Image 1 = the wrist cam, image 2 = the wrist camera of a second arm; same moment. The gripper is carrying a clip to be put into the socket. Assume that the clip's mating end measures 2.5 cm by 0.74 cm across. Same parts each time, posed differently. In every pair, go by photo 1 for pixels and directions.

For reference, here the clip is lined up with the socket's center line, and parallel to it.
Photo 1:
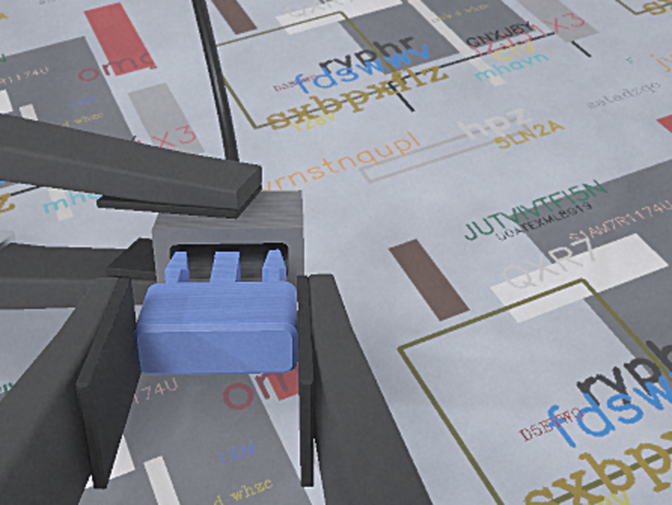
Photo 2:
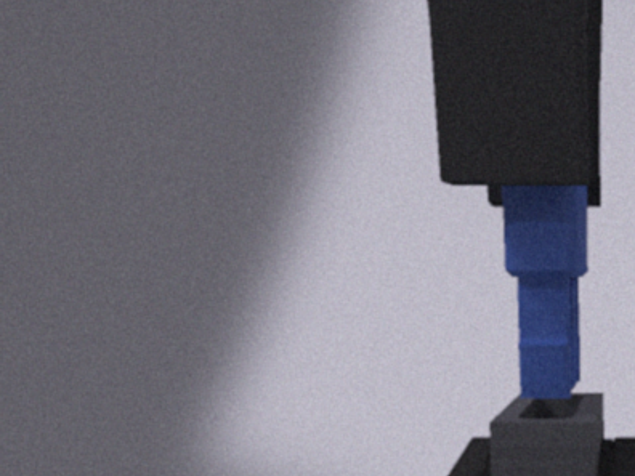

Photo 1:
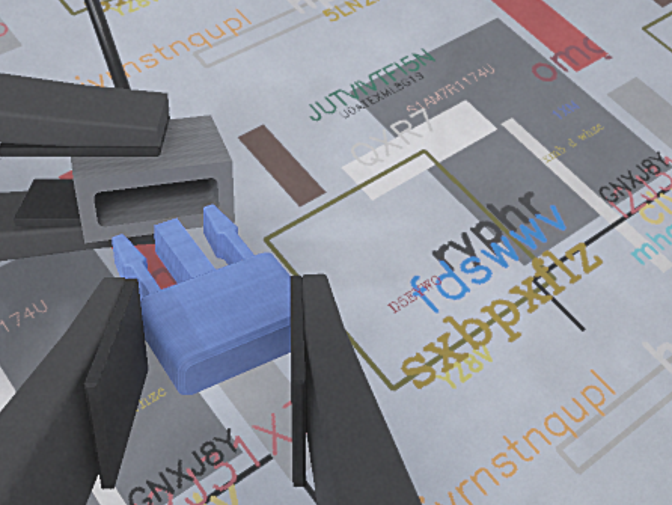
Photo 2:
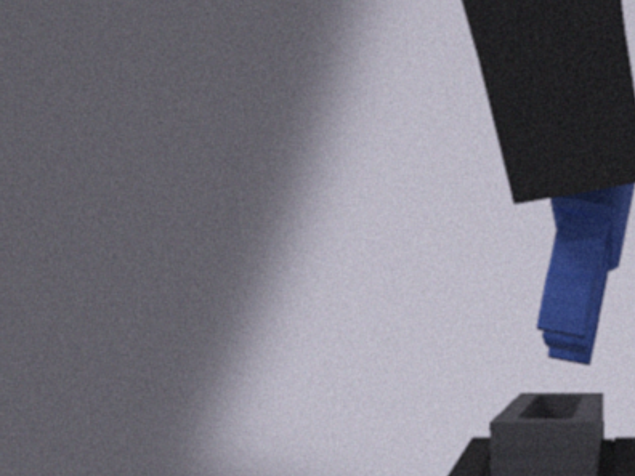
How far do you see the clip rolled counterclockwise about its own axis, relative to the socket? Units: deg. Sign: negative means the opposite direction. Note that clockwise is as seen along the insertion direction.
0

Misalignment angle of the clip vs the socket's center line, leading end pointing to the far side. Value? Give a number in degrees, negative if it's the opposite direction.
-14

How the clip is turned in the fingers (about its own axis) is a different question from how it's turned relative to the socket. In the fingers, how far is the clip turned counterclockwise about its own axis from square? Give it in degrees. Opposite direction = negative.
-7

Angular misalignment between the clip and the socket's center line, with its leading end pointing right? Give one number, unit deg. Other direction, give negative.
-15

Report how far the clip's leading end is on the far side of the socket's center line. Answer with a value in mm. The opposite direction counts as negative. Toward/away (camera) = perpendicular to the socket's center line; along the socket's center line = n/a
2.1

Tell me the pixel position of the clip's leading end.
(165, 234)

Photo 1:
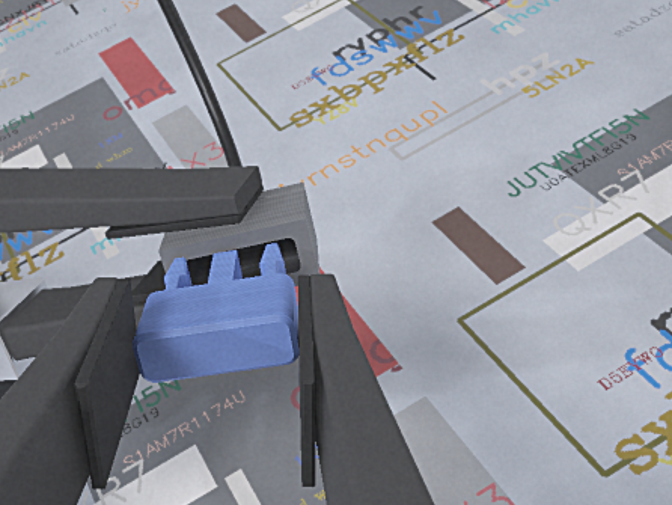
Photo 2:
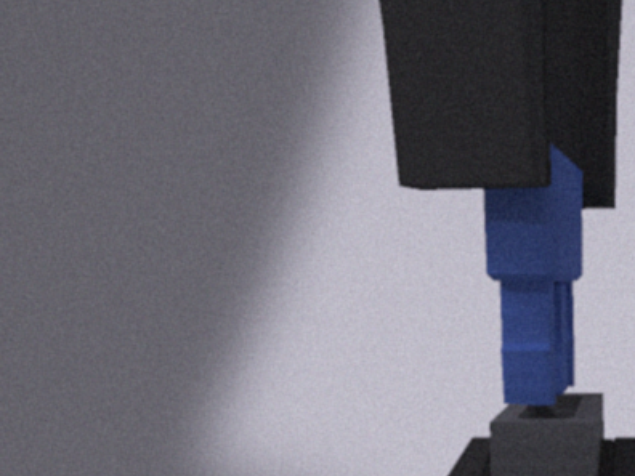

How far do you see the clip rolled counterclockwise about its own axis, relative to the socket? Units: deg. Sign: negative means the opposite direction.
-4

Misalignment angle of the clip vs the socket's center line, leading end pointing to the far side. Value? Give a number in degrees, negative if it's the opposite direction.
0

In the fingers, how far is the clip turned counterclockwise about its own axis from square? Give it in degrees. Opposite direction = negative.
8

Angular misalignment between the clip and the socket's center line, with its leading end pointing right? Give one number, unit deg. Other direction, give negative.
0

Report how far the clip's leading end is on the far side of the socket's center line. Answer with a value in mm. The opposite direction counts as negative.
-0.6

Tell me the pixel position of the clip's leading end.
(228, 266)

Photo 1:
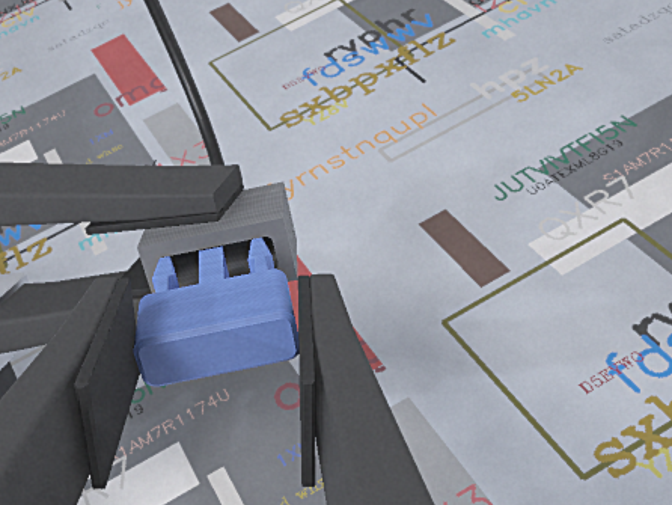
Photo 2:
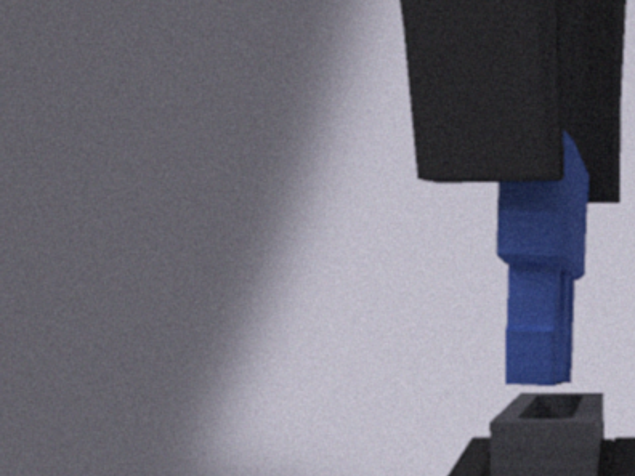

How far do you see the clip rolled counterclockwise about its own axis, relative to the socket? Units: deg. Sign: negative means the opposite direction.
-2

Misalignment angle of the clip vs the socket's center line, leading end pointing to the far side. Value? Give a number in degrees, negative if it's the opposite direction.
0

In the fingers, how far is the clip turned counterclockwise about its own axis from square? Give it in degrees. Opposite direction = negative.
9

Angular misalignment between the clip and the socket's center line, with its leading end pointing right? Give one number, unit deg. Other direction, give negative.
-6

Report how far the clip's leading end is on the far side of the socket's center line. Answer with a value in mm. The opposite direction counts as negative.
-1.7

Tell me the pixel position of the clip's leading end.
(214, 263)

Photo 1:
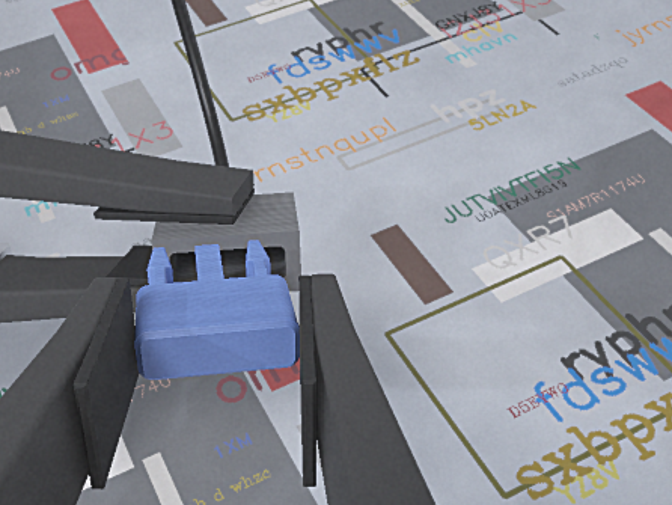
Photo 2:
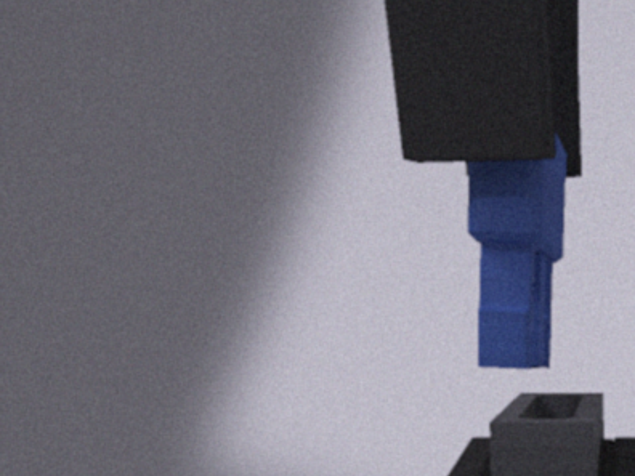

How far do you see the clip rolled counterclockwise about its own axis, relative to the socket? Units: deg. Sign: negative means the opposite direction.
-2

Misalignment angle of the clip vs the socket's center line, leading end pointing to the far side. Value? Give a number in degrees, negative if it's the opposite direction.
-2

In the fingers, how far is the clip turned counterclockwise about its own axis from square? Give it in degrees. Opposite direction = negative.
0

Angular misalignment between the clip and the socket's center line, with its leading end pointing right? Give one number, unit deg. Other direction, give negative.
-6

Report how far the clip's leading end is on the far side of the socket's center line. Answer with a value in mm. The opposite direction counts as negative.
-4.5

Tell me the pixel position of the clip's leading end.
(207, 259)

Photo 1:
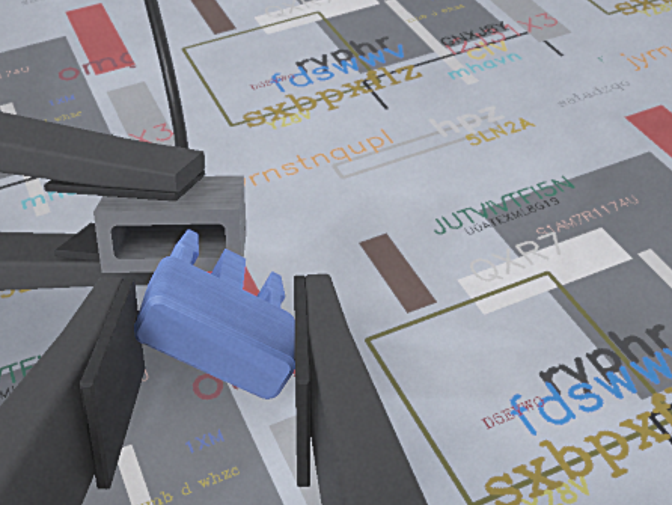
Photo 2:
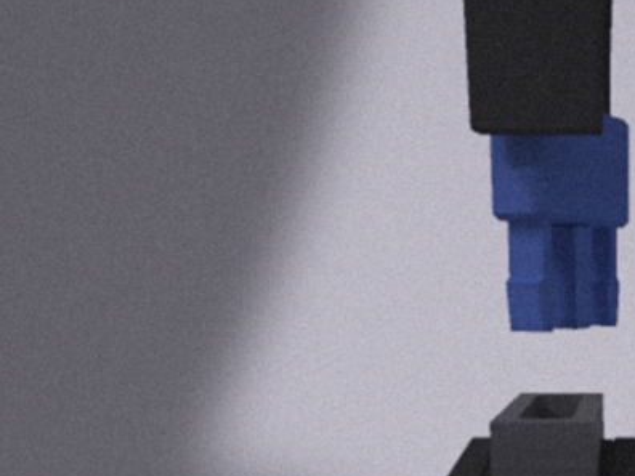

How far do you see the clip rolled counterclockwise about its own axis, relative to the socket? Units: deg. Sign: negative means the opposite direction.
-30

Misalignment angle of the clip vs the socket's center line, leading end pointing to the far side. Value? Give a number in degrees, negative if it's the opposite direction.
0

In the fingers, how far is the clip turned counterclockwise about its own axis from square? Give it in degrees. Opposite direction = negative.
-30

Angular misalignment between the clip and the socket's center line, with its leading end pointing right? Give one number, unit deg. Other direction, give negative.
0

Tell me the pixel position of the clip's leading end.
(227, 266)
